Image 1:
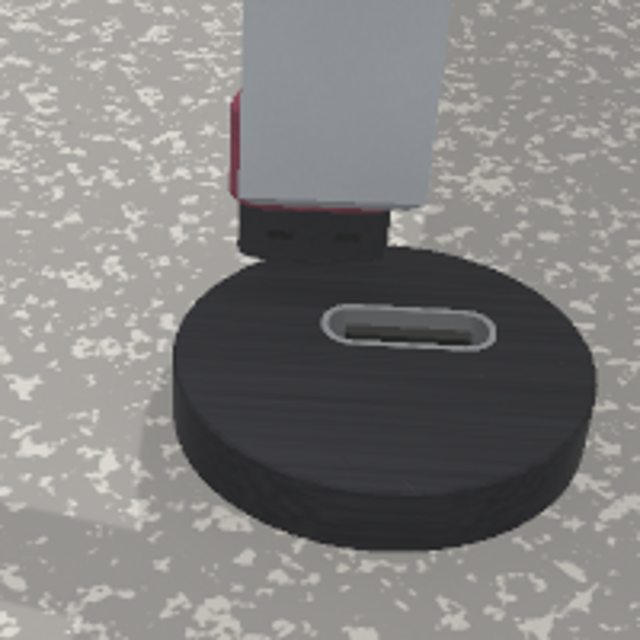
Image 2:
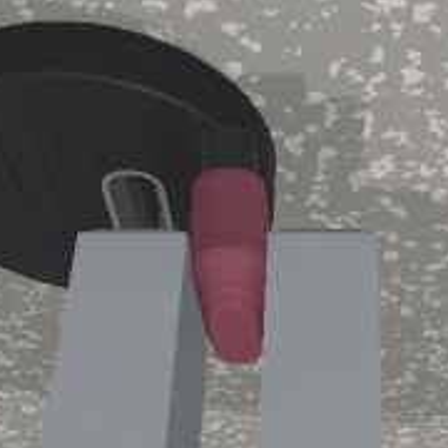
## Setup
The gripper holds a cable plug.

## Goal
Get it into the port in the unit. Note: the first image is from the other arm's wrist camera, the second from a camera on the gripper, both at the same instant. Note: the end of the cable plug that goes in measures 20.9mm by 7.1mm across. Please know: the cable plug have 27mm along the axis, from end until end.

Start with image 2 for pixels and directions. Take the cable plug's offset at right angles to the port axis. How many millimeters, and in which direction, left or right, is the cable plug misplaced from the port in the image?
12.9 mm, right

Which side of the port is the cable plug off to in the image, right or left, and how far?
Right, 12.9 mm

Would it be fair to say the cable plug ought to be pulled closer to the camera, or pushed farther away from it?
pushed

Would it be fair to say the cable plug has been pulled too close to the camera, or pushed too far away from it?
pulled

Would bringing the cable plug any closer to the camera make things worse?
Yes

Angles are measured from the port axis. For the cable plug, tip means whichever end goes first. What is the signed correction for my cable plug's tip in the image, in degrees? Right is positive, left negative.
3.5°

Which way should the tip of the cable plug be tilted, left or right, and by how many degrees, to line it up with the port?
Right, 3.5 degrees
